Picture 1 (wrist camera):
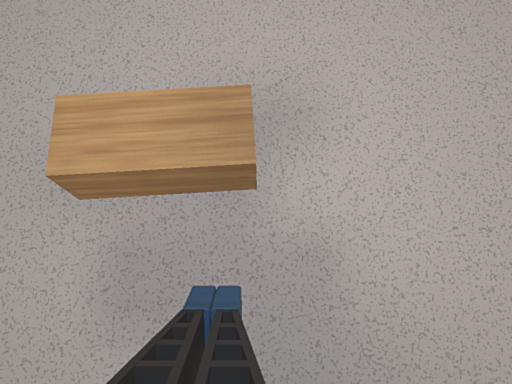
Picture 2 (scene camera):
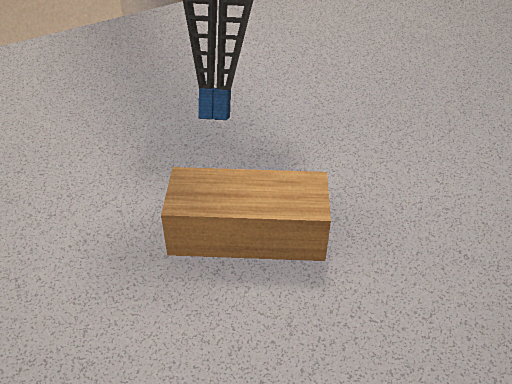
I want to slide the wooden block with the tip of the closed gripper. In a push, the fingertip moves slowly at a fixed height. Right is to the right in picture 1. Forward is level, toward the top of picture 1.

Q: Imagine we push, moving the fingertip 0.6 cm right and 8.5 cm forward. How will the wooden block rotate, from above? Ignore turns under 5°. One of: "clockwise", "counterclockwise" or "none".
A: counterclockwise

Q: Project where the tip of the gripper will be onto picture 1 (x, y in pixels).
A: [235, 118]

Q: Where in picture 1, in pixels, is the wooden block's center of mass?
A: [161, 144]
